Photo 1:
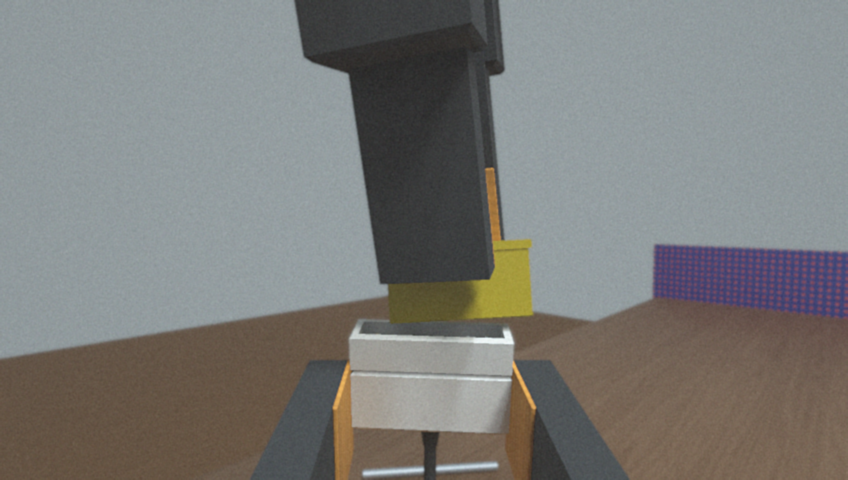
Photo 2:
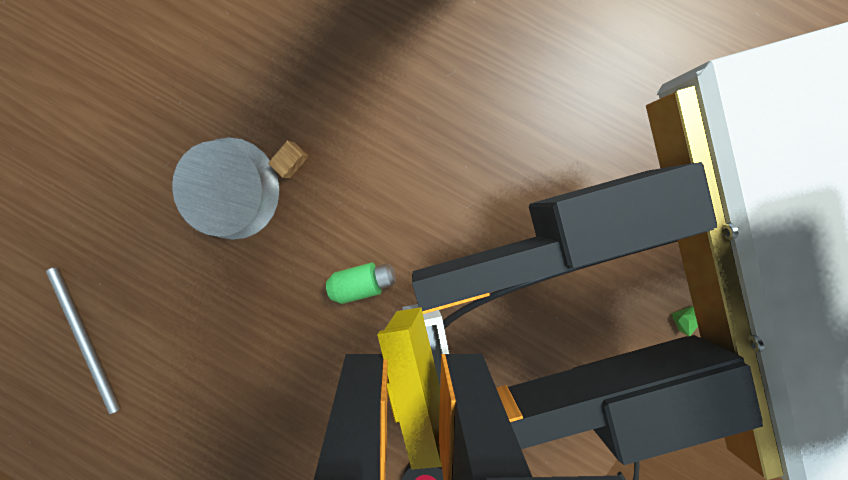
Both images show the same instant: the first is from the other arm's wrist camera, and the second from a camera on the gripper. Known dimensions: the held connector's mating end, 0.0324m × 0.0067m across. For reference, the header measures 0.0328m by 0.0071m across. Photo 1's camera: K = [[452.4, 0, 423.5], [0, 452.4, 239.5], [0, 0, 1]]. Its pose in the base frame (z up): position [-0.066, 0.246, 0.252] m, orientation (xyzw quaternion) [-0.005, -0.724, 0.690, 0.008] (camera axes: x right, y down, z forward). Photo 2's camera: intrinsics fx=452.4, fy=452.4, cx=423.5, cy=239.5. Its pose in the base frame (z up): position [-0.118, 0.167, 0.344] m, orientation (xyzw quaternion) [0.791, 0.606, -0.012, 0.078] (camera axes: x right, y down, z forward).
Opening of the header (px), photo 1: x=431, y=329
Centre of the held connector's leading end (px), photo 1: x=460, y=318
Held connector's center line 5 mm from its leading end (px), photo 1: x=459, y=296
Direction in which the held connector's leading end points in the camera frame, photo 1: [0.06, 1.00, -0.02]
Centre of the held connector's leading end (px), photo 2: x=422, y=366
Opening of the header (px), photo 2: x=435, y=385
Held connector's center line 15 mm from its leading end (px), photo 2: x=411, y=396
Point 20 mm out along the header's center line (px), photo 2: x=443, y=419
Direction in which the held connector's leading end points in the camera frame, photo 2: [0.17, -0.19, 0.97]
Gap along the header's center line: 2.1 mm
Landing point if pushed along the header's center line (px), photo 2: x=422, y=363
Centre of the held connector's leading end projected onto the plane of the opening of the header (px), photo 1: x=460, y=326

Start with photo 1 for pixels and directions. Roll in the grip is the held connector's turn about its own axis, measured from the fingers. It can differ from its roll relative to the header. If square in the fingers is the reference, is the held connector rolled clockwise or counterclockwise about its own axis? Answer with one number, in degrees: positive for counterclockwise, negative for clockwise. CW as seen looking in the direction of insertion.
14.3

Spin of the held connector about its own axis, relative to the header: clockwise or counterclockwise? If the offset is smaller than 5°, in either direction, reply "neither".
neither

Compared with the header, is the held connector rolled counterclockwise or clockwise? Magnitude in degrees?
Counterclockwise, 1.5°

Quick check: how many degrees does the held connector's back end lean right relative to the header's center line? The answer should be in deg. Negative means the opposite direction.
-4.6

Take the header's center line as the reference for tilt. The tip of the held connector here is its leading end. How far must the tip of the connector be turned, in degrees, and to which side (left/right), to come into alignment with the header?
4.6 degrees, left

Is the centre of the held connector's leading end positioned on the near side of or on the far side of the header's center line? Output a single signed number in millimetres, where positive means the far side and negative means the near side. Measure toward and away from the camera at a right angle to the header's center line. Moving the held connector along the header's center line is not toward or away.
2.3

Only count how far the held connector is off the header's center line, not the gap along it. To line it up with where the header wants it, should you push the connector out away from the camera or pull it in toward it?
Pull in

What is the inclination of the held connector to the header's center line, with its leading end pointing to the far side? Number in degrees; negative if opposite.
-14.3

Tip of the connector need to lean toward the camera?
No

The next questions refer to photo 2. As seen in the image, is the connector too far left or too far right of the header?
Too far left

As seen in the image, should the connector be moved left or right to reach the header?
Right
